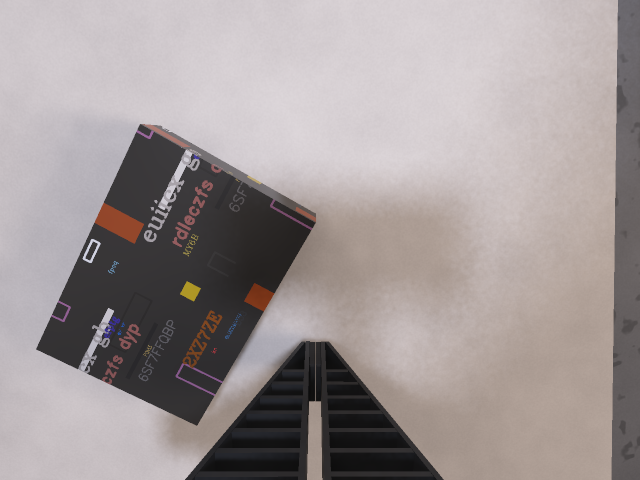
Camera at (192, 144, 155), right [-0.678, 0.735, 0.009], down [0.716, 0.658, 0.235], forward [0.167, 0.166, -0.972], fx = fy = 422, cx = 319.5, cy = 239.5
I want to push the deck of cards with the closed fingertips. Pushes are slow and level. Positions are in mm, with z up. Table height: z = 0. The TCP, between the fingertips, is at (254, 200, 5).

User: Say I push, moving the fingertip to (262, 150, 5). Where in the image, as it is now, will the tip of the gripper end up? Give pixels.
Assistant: (201, 289)

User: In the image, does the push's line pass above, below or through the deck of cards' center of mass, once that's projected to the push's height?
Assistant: Through it

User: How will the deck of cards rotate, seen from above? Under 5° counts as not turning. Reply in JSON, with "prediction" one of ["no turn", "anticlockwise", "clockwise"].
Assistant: {"prediction": "no turn"}
